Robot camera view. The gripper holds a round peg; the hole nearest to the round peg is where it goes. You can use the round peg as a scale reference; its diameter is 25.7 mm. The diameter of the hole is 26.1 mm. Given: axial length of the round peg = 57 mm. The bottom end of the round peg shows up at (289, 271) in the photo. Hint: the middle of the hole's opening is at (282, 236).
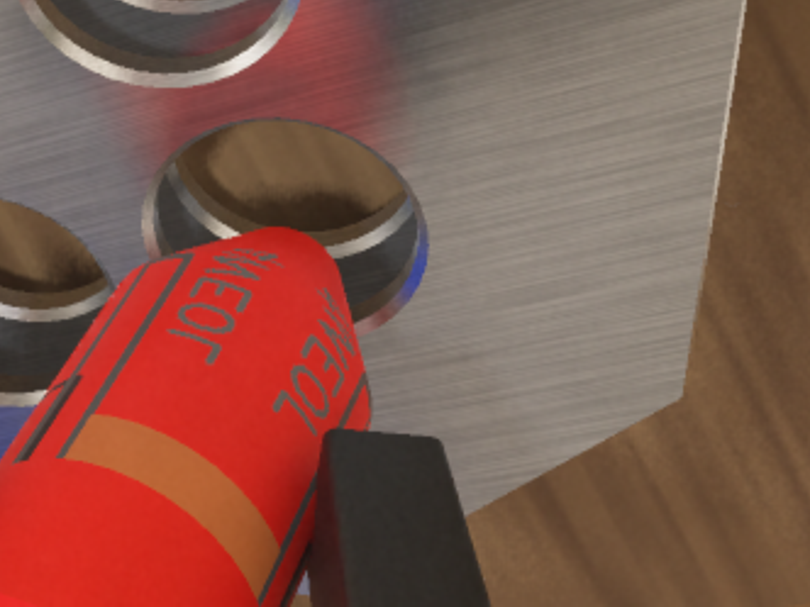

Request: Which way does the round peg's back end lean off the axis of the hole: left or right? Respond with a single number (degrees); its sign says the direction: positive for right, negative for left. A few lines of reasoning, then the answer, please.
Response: Tip at (289, 271)
30 mm back along its center line: (173, 478)
If it were straight, that would be at (263, 496)
The difference has a component of 92.0 px left
At about 12.08 px/mm, that's 92.0 / 12.08 = 7.6 mm
Its back end leans asin(7.6 / 30) = 15° that way, so its tip points right
Answer: -15
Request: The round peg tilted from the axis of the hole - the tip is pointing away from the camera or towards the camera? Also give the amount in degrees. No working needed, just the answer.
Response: towards, 2°
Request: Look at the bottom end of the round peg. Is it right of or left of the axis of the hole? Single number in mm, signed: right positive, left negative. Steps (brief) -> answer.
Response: Tip at (289, 271), hole at (282, 236)
Gap along the axis ≈ 2.7 mm
Pushed straight in, it lands at (291, 253)
Its miss has a component of 11.0 px right
Scale that way ≈ 10.31 px/mm
Offset = 11.0 / 10.31 = 1.1 mm
Answer: 1.1
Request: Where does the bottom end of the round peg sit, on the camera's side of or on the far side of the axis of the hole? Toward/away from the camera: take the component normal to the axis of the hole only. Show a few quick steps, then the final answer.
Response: Tip at (289, 271), hole at (282, 236)
Gap along the axis ≈ 2.7 mm
Pushed straight in, it lands at (291, 253)
Its miss has a component of 15.5 px away from the camera
Scale that way ≈ 8.09 px/mm
Offset = 15.5 / 8.09 = 1.9 mm
Answer: far side
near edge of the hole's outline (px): (295, 127)
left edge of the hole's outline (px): (151, 216)
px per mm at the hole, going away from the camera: 8.1
